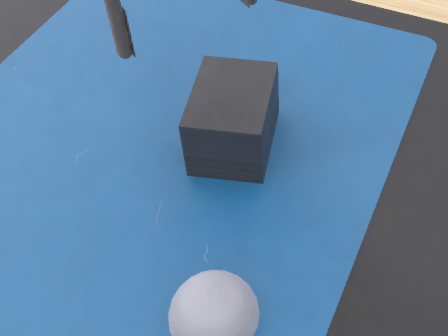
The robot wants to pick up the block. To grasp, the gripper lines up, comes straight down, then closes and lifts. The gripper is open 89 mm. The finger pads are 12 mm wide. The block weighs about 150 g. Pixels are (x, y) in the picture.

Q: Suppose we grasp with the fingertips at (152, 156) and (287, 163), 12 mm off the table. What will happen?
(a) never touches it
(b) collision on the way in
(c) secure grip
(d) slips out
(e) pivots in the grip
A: c
